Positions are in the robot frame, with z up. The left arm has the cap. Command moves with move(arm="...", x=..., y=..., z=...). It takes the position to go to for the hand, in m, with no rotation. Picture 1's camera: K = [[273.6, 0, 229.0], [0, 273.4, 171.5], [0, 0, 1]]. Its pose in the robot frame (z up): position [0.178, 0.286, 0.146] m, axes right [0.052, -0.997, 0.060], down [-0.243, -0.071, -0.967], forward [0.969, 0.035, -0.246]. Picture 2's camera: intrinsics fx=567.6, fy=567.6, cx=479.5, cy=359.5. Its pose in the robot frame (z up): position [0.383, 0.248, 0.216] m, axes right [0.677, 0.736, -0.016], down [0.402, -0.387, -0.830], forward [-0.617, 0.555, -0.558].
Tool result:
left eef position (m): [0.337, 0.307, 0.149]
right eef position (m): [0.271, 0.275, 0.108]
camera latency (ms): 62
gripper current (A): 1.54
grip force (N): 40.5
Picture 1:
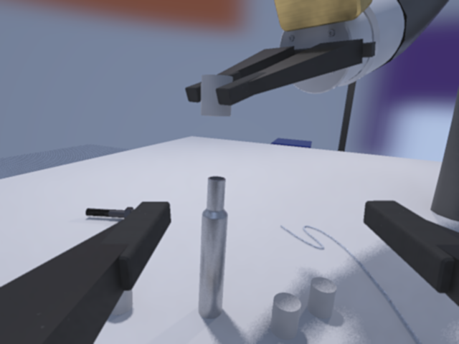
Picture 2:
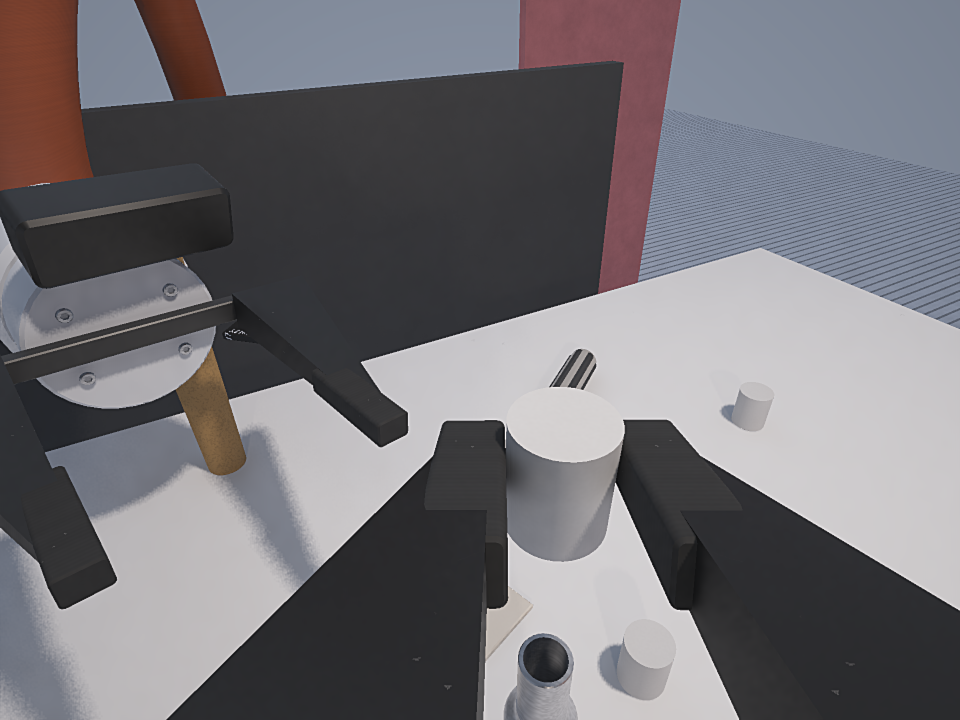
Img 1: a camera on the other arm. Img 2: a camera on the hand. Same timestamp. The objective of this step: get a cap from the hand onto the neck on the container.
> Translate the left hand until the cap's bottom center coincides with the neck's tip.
move(arm="left", x=0.340, y=0.305, z=0.110)

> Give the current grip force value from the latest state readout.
40.5 N
